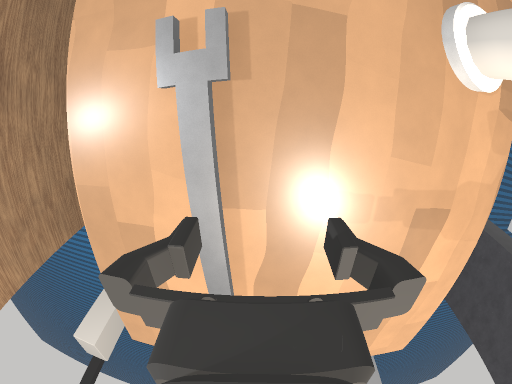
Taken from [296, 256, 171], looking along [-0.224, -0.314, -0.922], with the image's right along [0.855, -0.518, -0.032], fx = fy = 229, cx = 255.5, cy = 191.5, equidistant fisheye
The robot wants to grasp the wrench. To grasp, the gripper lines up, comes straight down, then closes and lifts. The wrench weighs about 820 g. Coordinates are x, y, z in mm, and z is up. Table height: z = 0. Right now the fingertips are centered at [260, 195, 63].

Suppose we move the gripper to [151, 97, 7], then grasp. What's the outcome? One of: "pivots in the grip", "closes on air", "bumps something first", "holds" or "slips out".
pivots in the grip

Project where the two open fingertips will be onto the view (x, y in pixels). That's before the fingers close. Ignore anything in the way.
[192, 305] and [255, 309]

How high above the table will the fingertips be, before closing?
7 mm

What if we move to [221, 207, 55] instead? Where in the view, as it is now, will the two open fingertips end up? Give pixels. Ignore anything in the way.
[149, 235] and [257, 240]

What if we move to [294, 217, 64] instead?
[227, 172] and [365, 174]

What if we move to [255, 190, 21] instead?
[213, 210] and [309, 211]
